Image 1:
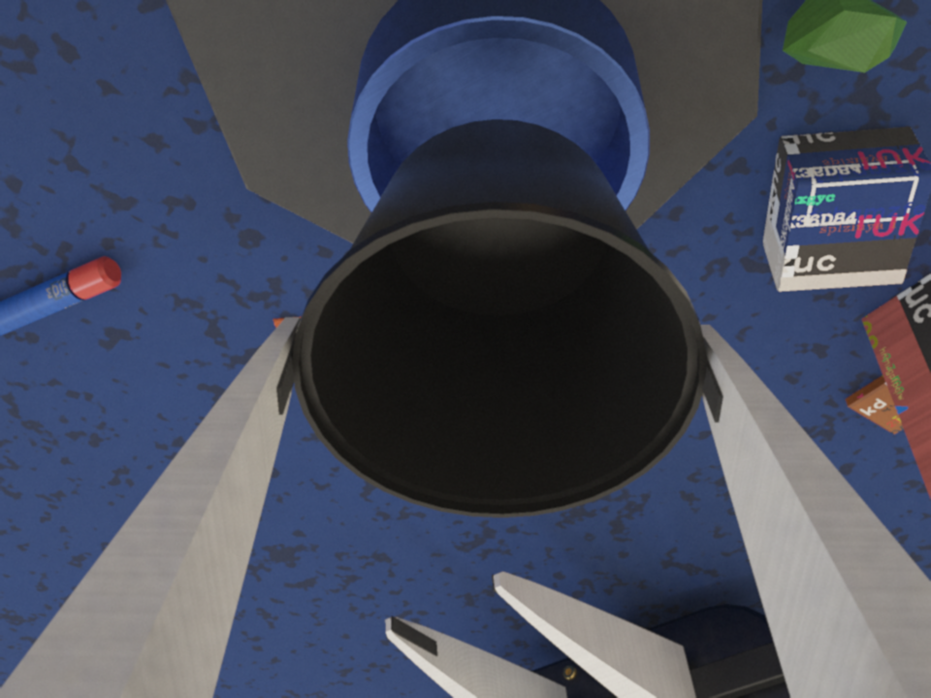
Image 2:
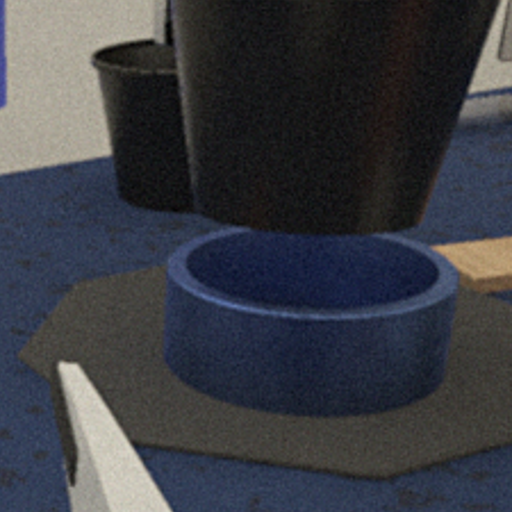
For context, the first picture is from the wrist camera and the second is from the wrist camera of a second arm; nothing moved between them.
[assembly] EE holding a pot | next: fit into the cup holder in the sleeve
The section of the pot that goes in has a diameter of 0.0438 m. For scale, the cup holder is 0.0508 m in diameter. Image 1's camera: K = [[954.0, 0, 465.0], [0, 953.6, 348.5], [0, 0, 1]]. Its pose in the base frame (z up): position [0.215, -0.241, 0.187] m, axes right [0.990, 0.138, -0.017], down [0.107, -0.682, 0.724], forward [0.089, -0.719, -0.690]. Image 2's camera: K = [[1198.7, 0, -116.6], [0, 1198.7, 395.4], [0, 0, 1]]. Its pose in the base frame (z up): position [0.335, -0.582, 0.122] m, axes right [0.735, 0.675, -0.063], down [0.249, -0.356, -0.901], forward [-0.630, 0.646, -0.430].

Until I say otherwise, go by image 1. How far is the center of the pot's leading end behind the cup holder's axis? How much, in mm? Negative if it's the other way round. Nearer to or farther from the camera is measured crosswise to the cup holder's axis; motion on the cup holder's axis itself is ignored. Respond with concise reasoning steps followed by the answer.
Image 1: leading end at (498, 225), cup holder at (498, 159)
Image 2: leading end at (305, 212), cup holder at (308, 264)
Let g be the gap along the axis, d the offset away from image 1's camera, and s the offset to the right in image 1
s ≈ -0.2 mm
In image 1 it looks 12.3 mm out along the axis: 0.58 g + 0.82 d = 12.3
In image 2 it looks 10.6 mm out along the axis: 0.94 g - 0.32 d - 0.08 s = 10.6
Solving: g = 13.2 mm, d = 5.7 mm
=> 5.7
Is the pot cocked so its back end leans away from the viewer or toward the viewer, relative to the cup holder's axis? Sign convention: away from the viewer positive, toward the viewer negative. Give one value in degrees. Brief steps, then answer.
Leading end at (498, 225)
30 mm back along its center line: (498, 326)
If it were straight, that would be at (499, 339)
The difference has a component of 13.1 px toward the viewer
At about 4.24 px/mm, that's 13.1 / 4.24 = 3.1 mm
Its back end leans asin(3.1 / 30) = 6° that way, so its leading end points away from the viewer
=> -6
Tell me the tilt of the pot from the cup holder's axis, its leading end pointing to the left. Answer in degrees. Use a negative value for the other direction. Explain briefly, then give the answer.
Leading end at (498, 225)
30 mm back along its center line: (498, 326)
If it were straight, that would be at (499, 339)
The difference has a component of 1.1 px to the left
At about 6.04 px/mm, that's 1.1 / 6.04 = 0.2 mm
Its back end leans asin(0.2 / 30) = 0° that way
=> 0
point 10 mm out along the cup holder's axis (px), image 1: (498, 190)
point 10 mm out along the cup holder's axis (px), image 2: (312, 219)
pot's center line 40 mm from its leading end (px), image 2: (328, 5)
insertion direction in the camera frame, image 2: [0.06, 0.90, 0.43]
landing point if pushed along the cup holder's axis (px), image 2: (300, 273)
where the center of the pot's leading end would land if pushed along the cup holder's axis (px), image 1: (497, 183)
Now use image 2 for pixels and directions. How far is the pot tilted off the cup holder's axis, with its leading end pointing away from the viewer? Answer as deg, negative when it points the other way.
-6
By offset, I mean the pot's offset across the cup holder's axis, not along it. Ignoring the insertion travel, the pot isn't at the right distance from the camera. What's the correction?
Move it farther from the camera.
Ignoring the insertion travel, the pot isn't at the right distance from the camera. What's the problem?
It's too close to the camera.
